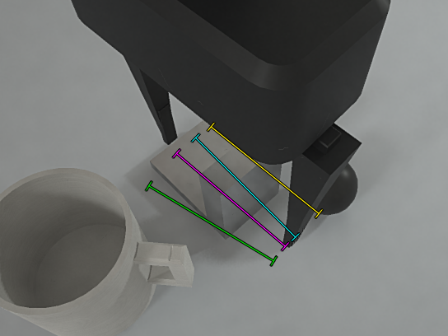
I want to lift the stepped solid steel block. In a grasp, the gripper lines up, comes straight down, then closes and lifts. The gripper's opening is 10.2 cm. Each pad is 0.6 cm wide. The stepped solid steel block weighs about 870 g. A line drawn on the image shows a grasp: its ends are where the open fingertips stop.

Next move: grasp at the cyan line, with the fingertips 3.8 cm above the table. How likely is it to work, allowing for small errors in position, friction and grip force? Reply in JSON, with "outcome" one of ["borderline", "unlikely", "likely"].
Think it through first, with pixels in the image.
Open fingertips: (195, 137) and (295, 237)
Way in: clear.
The fingers overlap it by 3.3 cm from their tips.
Width at the pads: 1.9 cm
Once gripped, the pads press on it head-on.
Weight: about 870 g
Center of mass: (230, 179), 1.3 cm horizontally from the middle of where it's gripped
The pads can hold that.
Answer: {"outcome": "likely"}
